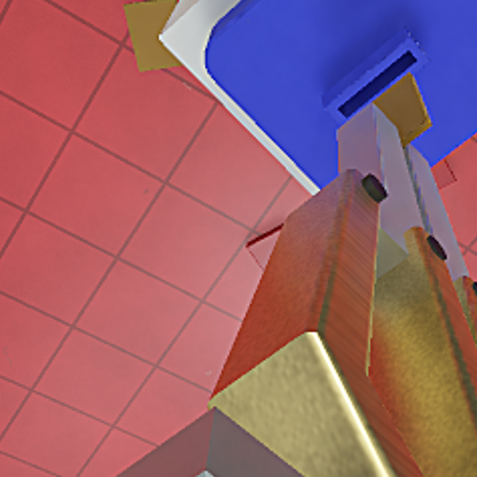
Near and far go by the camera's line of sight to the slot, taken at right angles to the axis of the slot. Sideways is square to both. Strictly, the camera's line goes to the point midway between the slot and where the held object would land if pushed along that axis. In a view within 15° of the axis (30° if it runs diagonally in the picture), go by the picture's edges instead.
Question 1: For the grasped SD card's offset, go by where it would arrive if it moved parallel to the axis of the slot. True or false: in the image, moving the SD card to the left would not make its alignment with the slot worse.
False
